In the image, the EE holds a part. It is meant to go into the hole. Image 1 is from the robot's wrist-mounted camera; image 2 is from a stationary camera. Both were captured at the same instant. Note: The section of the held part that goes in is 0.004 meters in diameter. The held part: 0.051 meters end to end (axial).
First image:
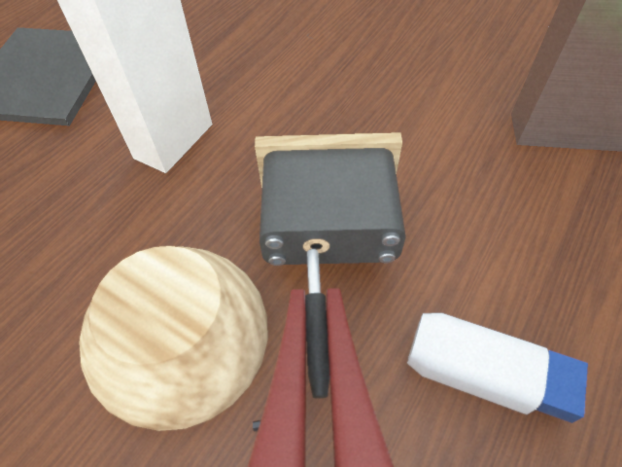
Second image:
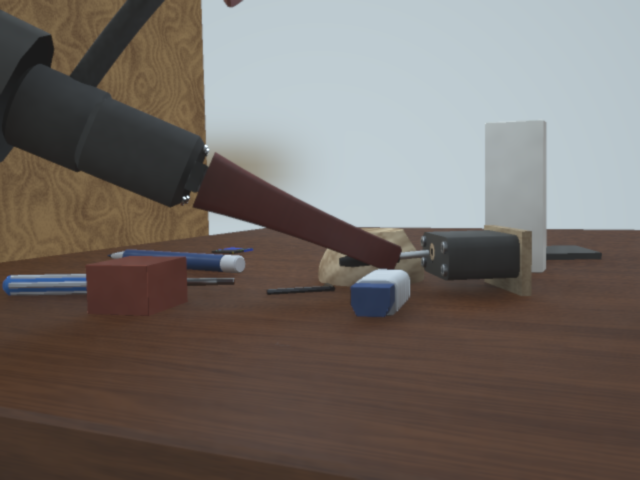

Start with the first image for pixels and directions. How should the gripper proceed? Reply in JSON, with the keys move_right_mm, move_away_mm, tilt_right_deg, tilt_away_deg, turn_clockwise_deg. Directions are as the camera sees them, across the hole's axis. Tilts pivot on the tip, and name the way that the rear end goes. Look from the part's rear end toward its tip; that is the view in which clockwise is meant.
{"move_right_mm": 1.4, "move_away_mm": -1.0, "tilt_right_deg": -1, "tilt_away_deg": -3, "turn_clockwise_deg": 0}
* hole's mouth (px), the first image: [316, 246]
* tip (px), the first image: [312, 250]
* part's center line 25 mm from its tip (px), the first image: [316, 315]
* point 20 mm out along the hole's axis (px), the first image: [317, 296]
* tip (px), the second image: [429, 253]
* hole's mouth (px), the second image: [432, 251]
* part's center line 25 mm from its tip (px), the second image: [386, 257]
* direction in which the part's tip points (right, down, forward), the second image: [0.99, -0.09, 0.14]
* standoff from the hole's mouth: 1.2 mm
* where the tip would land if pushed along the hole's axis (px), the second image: [431, 253]
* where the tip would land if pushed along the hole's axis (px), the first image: [312, 247]
